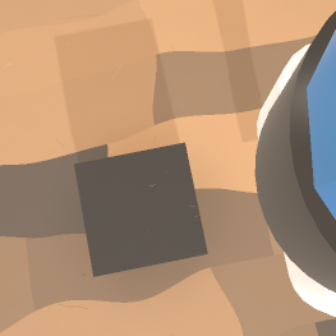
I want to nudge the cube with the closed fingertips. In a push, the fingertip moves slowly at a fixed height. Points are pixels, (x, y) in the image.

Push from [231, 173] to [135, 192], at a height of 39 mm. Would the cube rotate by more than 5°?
Yes
